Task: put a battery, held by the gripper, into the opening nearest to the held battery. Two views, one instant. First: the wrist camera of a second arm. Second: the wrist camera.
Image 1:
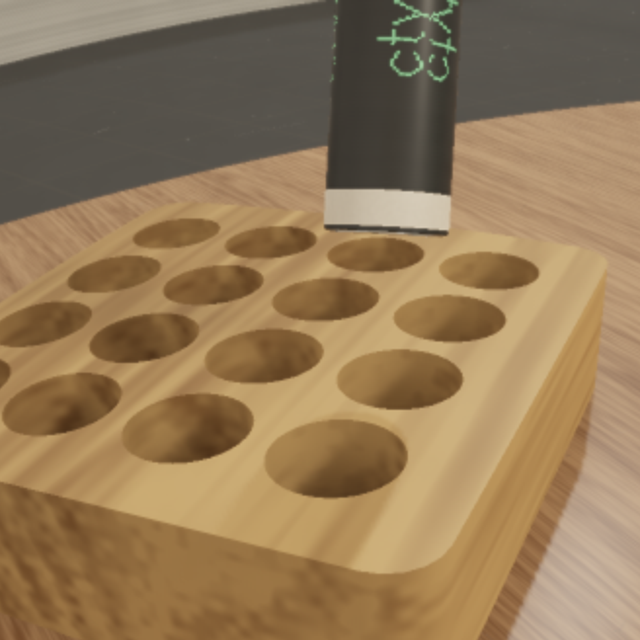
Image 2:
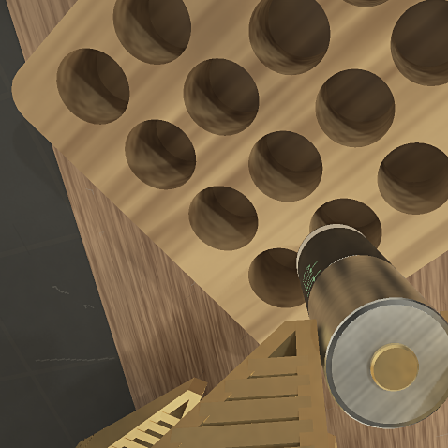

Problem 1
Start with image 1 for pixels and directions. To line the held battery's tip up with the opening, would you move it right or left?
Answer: right

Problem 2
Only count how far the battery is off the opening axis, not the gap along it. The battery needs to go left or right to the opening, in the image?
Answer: Right

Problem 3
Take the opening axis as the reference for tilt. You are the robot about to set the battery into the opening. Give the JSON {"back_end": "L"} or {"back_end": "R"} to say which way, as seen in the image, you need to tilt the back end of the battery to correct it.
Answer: {"back_end": "L"}

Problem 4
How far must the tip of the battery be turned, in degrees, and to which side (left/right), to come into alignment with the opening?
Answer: 3.9 degrees, right

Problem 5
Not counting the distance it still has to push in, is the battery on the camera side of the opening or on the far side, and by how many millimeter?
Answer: On the far side, 2.8 mm.

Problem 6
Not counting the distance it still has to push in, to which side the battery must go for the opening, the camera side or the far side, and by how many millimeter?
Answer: To the camera side, 2.8 mm.

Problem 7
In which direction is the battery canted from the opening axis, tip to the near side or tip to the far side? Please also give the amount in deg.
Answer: 20.9 deg to the near side

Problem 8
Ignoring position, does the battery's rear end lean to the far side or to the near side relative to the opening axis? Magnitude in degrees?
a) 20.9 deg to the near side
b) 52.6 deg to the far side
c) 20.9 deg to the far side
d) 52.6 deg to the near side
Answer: c
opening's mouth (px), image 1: (399, 377)
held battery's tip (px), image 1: (386, 233)
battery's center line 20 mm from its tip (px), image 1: (393, 100)
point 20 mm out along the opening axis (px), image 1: (398, 258)
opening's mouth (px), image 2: (345, 231)
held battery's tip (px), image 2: (335, 261)
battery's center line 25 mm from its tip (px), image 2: (350, 288)
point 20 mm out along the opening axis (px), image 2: (337, 268)
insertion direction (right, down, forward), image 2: [0.14, -0.43, 0.89]
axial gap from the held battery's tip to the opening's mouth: 22.8 mm
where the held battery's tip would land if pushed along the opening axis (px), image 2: (344, 220)
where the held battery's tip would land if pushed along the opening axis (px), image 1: (388, 369)

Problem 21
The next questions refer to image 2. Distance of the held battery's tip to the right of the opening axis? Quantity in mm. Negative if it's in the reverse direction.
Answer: -0.9

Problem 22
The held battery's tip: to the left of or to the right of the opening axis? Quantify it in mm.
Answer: 0.9 mm left

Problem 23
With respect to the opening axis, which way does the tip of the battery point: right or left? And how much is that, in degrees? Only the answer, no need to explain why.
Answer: 9.4 deg left

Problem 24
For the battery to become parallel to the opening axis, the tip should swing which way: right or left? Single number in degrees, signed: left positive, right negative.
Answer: -9.4
